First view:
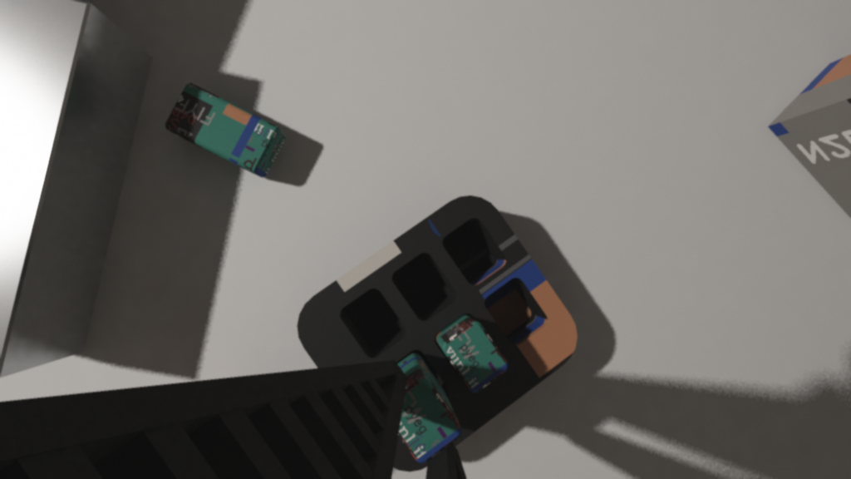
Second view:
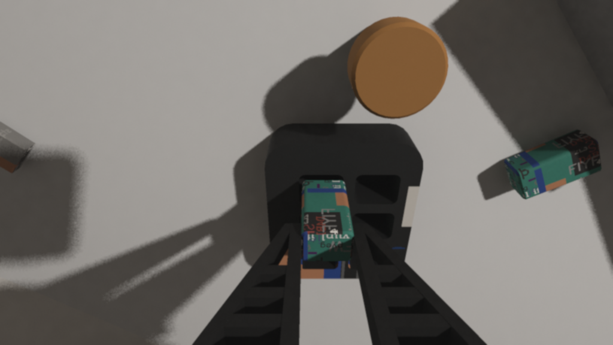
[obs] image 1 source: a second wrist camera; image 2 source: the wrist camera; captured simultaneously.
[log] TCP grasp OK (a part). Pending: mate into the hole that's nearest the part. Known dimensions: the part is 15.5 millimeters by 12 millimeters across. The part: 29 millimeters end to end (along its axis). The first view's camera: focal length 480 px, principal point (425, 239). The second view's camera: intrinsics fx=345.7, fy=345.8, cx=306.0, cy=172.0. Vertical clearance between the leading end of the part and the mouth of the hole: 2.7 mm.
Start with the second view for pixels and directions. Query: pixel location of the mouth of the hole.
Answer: (321, 189)
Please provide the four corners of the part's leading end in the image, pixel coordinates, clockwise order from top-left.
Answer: (304, 180), (343, 180), (341, 204), (304, 204)
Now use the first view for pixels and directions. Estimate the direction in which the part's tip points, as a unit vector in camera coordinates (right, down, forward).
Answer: [-0.09, 0.04, 1.00]
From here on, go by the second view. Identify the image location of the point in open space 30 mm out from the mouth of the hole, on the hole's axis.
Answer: (324, 244)
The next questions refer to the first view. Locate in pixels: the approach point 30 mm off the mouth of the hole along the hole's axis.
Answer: (425, 420)
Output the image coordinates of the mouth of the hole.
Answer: (416, 384)
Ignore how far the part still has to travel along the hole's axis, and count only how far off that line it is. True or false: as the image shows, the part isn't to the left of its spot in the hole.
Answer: False
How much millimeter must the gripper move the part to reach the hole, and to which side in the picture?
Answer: 0.8 mm to the right
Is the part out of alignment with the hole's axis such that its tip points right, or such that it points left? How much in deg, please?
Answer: 0°
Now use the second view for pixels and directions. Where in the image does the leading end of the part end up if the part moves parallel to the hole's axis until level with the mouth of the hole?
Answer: (322, 189)
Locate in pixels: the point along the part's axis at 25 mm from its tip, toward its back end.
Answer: (326, 238)
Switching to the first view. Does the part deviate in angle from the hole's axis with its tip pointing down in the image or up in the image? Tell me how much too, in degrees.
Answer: 0°
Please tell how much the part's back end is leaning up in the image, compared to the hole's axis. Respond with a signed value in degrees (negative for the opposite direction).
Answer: 0
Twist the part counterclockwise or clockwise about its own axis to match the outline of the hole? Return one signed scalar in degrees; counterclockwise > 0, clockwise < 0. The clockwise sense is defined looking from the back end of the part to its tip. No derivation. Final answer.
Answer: 0
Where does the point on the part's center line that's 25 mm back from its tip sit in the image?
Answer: (421, 415)
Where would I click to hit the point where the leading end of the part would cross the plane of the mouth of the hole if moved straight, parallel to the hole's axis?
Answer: (413, 383)
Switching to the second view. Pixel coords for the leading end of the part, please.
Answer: (323, 193)
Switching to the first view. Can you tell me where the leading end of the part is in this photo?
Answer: (414, 385)
